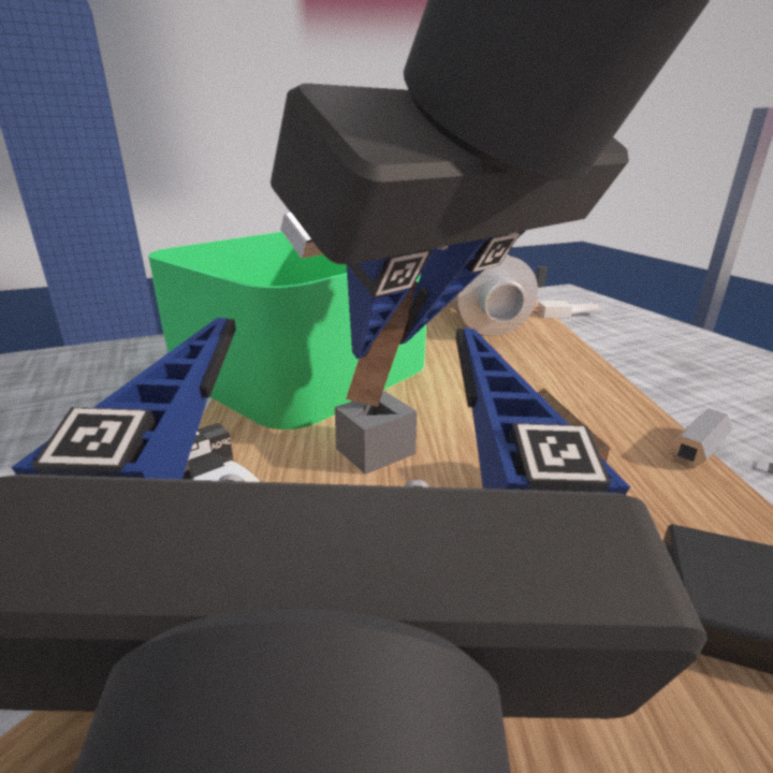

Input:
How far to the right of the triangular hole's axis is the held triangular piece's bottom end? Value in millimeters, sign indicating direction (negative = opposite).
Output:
-7
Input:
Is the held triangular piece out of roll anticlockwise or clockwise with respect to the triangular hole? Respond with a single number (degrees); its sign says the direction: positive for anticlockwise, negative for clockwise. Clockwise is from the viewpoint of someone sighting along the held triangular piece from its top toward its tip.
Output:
5.3
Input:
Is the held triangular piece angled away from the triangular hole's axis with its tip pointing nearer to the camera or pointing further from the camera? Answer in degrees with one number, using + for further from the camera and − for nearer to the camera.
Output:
-7.8
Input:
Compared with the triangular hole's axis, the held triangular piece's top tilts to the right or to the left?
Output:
right
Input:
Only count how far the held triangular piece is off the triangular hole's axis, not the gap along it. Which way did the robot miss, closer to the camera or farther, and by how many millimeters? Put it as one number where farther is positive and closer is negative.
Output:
+4 mm
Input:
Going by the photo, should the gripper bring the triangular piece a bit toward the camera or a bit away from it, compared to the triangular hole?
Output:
A bit toward the camera, 4 mm.
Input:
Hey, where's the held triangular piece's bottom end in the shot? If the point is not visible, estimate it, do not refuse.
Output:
[360, 399]
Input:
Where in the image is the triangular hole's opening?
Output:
[375, 409]
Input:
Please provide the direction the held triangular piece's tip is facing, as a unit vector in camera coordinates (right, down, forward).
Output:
[-0.31, 0.91, 0.28]
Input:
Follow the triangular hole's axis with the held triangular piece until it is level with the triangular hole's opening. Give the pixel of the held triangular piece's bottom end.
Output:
[360, 404]
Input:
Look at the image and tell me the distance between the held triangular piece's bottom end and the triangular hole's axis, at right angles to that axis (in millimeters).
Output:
8 mm
